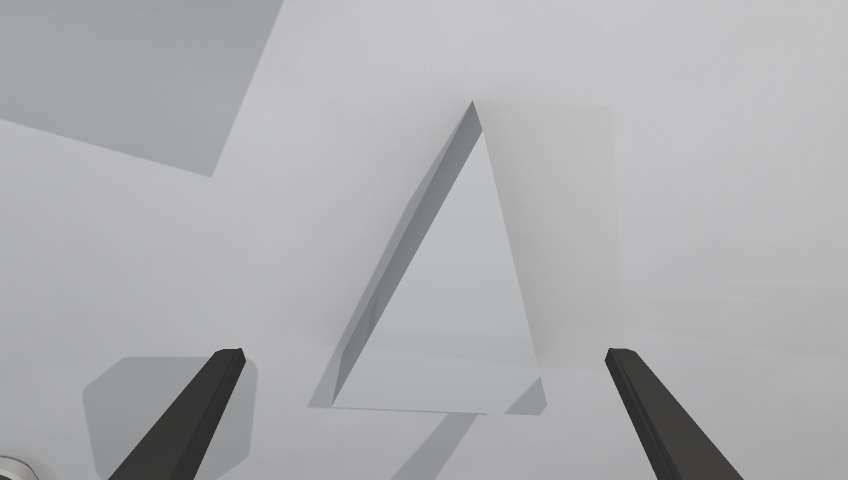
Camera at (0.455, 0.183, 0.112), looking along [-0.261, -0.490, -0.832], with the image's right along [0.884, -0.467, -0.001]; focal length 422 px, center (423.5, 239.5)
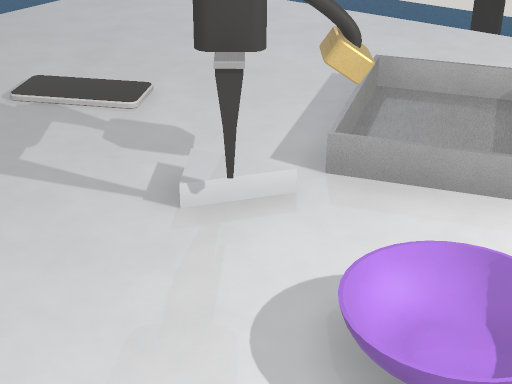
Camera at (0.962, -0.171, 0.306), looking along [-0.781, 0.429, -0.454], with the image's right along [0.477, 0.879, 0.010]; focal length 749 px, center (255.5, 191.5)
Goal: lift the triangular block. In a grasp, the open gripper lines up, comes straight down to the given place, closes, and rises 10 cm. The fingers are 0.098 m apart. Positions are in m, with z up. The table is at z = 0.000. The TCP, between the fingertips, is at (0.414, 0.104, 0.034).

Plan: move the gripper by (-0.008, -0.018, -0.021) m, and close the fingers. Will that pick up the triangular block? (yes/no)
yes

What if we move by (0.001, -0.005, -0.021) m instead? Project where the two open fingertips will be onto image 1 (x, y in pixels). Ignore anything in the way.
(283, 310) and (591, 310)

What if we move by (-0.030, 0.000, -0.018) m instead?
(192, 340) and (493, 340)

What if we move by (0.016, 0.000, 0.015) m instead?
(275, 382) and (698, 382)

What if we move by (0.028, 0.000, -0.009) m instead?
(335, 295) and (695, 295)
